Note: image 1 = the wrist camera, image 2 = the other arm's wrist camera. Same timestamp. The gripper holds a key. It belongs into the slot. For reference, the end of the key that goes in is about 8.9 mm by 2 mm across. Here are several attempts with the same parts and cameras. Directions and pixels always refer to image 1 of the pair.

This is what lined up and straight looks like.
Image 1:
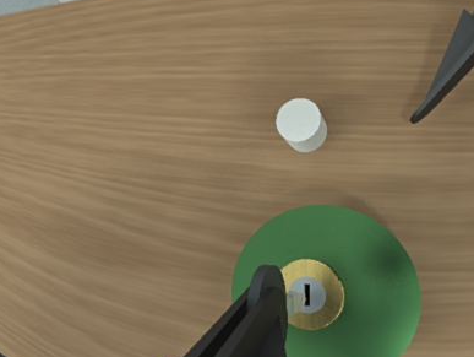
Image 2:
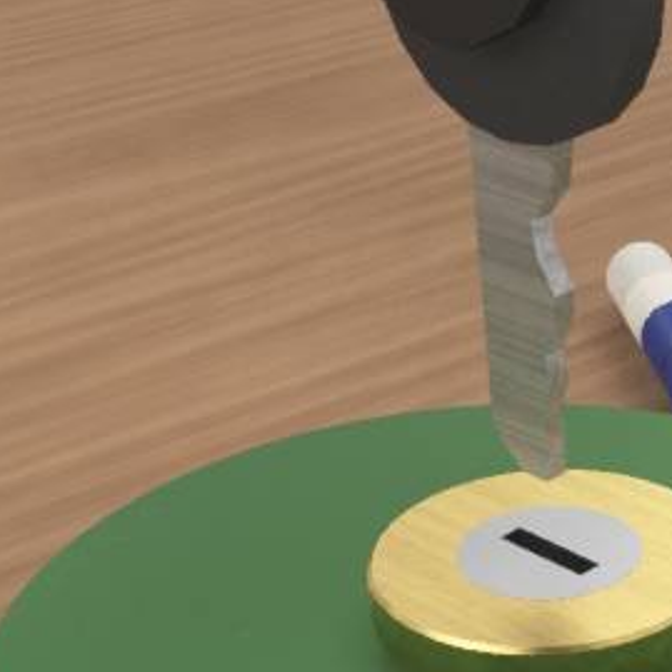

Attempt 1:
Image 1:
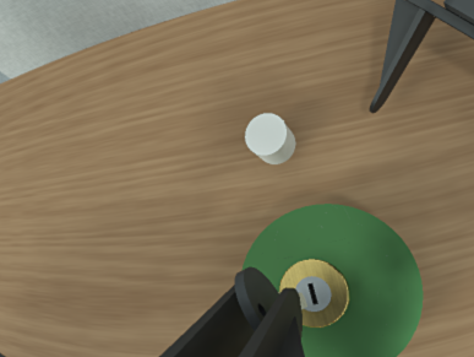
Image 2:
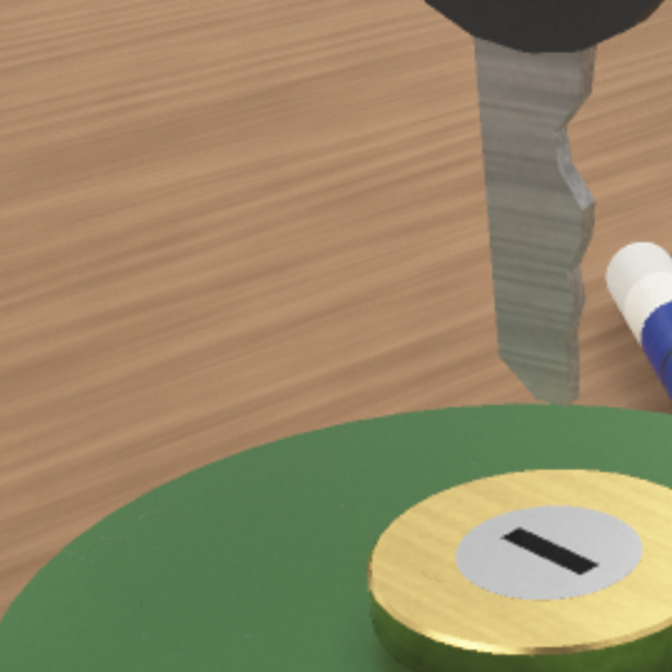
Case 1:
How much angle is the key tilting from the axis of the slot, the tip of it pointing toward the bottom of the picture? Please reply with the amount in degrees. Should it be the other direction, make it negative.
0
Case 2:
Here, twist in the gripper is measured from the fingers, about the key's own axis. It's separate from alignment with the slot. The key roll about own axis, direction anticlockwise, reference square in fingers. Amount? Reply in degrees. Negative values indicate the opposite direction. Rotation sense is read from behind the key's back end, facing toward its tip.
30
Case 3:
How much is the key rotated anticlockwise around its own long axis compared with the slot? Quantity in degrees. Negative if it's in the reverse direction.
16
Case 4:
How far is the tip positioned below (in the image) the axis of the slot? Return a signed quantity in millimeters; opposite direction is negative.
0.0
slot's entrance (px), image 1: (312, 294)
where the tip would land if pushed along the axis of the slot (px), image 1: (309, 293)

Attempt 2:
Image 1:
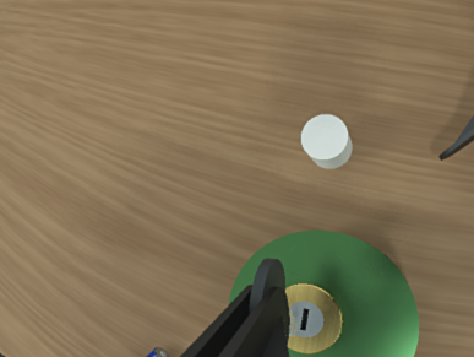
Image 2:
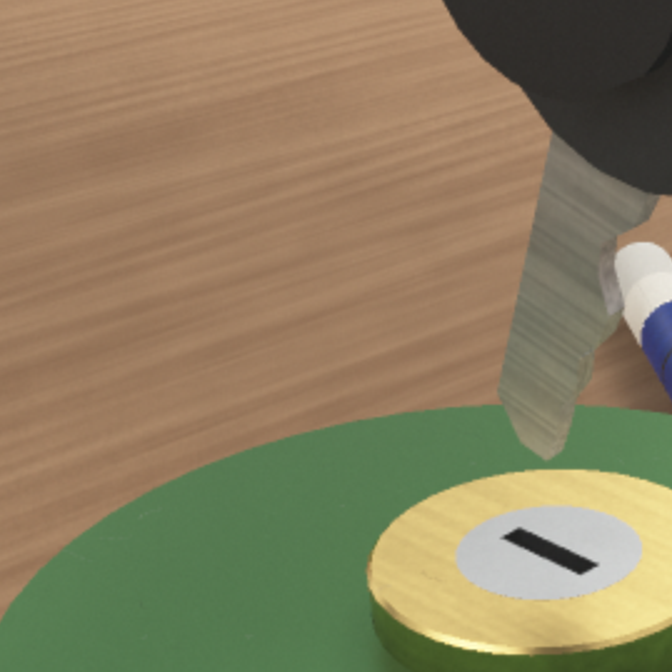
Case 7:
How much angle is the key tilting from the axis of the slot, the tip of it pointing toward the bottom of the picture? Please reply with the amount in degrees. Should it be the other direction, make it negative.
20
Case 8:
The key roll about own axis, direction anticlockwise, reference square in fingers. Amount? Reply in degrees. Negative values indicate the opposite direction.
-3
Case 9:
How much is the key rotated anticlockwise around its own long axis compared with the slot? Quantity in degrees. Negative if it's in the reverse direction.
7
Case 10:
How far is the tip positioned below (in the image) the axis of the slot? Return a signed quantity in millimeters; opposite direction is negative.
1.4
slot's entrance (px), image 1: (304, 319)
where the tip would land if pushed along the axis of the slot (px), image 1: (300, 322)

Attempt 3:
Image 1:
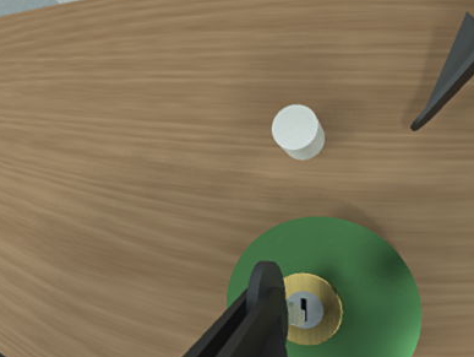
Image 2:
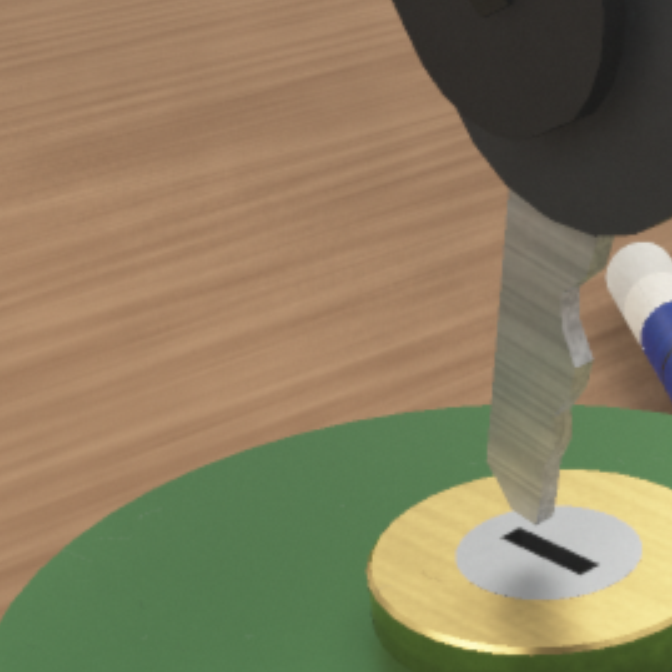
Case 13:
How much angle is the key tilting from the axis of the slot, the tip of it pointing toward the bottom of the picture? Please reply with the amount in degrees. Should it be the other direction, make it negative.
12
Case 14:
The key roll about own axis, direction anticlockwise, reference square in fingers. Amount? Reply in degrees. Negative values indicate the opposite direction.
2
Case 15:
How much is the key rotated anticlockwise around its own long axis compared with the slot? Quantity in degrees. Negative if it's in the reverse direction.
2
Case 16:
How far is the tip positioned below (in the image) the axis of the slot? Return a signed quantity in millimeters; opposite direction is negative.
1.4
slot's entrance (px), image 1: (303, 309)
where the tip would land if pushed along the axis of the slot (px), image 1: (304, 313)
